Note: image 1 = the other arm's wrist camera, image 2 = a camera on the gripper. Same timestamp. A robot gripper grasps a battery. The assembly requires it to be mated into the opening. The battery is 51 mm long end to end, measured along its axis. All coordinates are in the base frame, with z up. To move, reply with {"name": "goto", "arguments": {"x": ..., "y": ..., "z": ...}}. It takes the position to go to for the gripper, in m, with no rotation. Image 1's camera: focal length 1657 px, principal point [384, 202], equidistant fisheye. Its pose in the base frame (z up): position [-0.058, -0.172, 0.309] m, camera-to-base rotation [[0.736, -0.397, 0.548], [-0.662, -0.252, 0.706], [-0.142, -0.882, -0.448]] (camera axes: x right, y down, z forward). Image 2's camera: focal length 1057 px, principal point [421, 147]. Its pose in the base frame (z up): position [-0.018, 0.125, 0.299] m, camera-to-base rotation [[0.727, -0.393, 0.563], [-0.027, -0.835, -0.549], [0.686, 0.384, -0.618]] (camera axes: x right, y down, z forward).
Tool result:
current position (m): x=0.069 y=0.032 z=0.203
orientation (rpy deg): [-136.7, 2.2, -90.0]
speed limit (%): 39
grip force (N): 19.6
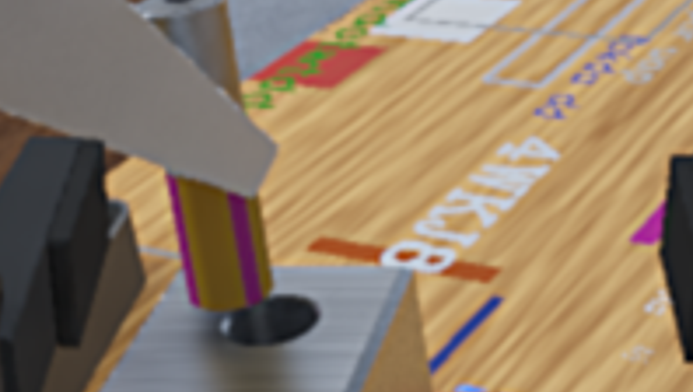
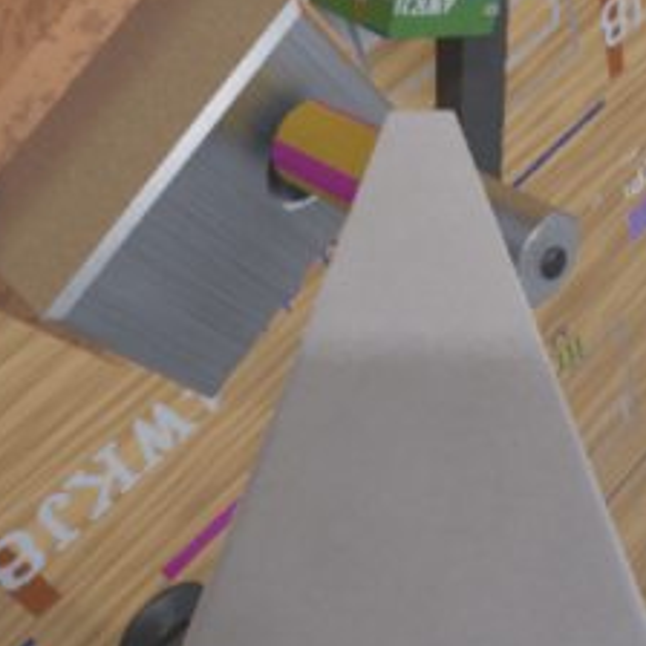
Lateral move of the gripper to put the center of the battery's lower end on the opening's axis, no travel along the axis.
{"name": "goto", "arguments": {"x": 0.071, "y": 0.025, "z": 0.203}}
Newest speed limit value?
39%
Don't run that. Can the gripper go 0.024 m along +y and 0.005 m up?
{"name": "goto", "arguments": {"x": 0.069, "y": 0.056, "z": 0.208}}
